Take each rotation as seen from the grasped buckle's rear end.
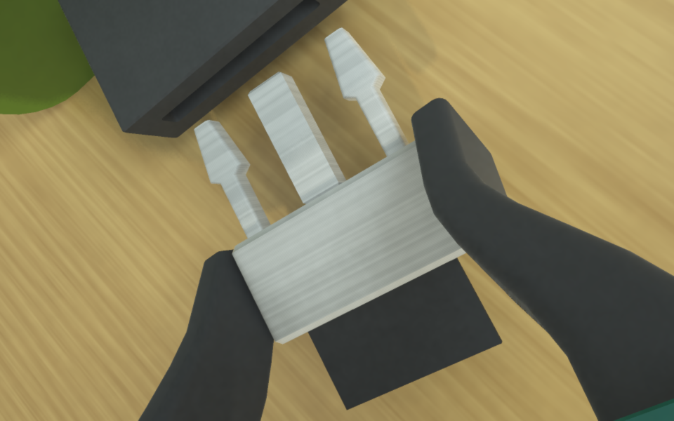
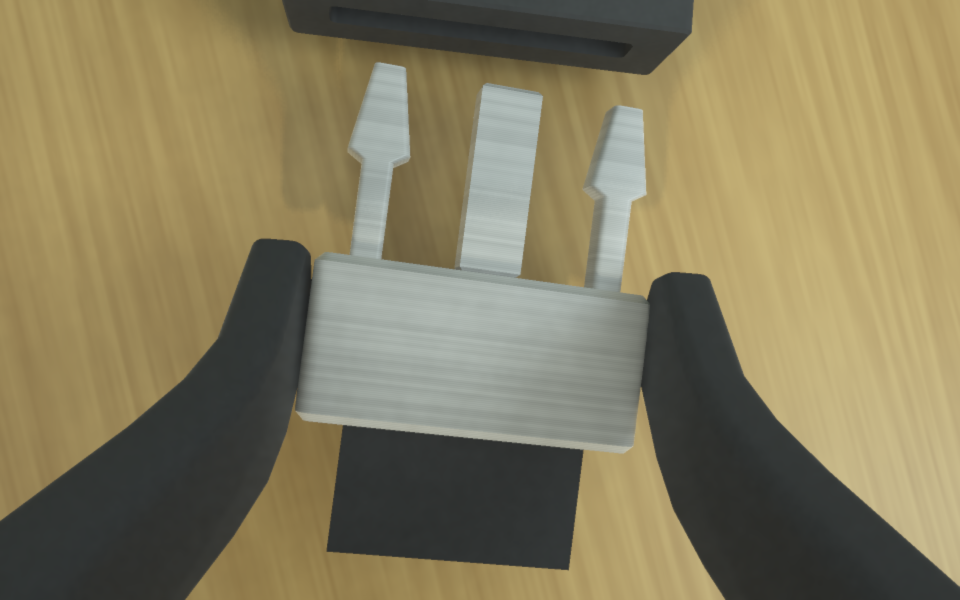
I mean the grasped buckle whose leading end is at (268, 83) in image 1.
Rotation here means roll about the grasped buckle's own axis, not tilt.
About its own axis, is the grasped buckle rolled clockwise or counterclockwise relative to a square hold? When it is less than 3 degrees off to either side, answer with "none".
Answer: Clockwise
